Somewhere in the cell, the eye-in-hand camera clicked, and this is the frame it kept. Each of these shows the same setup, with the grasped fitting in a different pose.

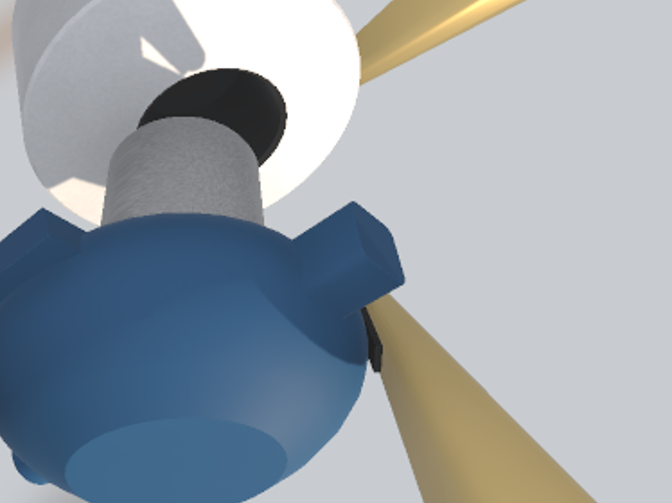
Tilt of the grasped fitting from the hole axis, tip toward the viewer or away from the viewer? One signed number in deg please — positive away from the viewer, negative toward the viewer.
4
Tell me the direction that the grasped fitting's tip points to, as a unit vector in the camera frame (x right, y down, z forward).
[-0.10, -0.63, 0.77]

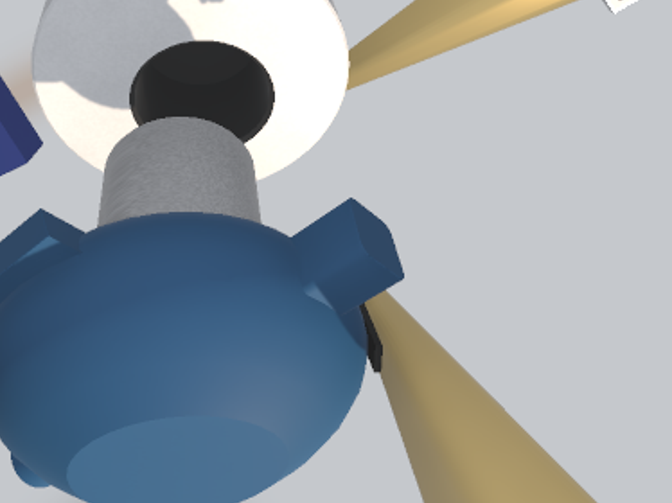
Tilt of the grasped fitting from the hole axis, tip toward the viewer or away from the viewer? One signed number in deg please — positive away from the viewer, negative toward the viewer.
0
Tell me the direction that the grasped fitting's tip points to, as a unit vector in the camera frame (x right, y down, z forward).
[-0.12, -0.63, 0.77]

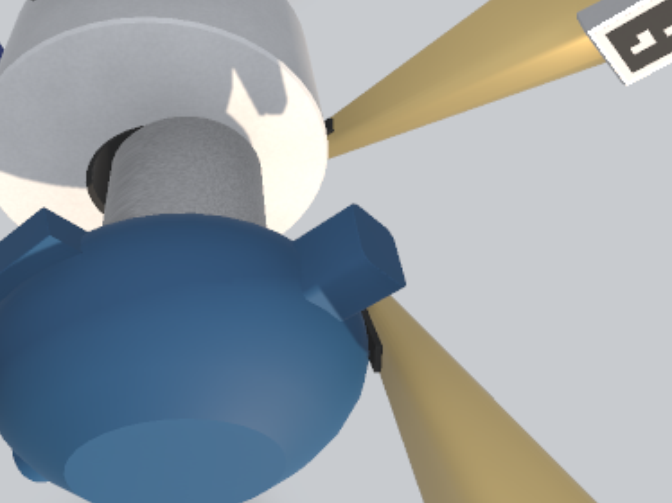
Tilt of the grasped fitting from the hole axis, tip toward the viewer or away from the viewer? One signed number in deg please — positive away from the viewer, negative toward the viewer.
0
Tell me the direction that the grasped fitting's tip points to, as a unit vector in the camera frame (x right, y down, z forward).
[-0.09, -0.63, 0.77]

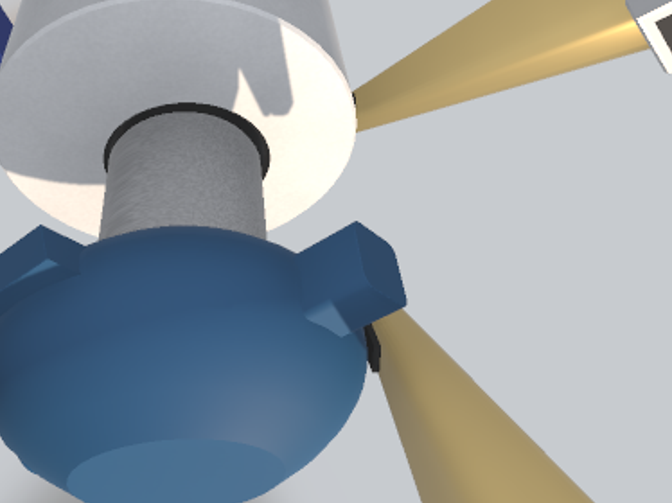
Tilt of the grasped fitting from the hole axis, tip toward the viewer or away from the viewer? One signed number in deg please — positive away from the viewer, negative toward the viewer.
0
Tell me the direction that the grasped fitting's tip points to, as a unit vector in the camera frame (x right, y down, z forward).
[-0.09, -0.70, 0.71]

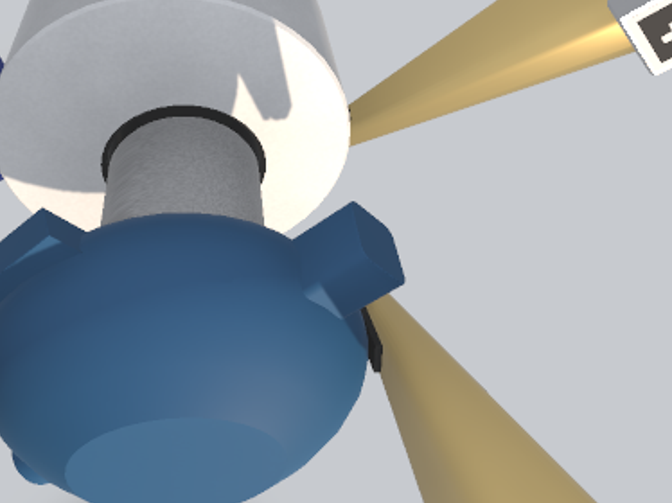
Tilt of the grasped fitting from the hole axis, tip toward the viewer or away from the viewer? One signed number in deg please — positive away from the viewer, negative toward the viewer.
0
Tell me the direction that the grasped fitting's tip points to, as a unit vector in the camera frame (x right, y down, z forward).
[-0.10, -0.63, 0.77]

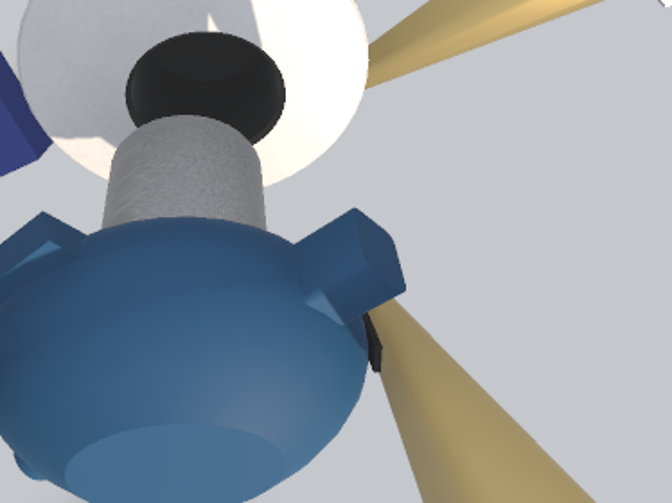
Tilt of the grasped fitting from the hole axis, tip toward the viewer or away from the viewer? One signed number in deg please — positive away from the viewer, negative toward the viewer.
-1
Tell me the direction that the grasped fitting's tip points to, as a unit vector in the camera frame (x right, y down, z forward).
[-0.09, -0.65, 0.76]

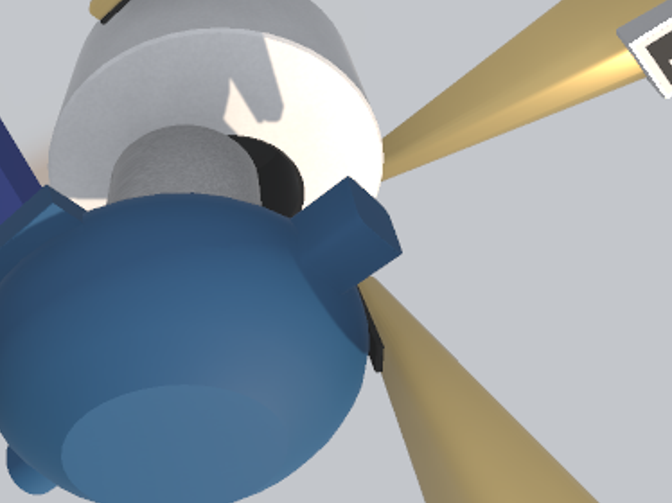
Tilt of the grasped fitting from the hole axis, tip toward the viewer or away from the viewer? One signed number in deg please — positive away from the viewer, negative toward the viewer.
0
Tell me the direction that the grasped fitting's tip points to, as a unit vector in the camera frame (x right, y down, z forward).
[-0.10, -0.53, 0.84]

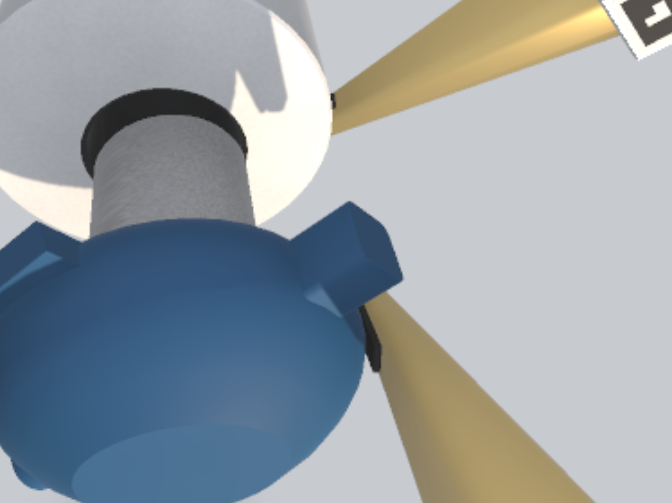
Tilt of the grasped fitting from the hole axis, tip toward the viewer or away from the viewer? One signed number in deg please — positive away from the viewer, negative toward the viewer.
-2
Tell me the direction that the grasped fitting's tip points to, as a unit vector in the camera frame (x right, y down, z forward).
[-0.16, -0.66, 0.74]
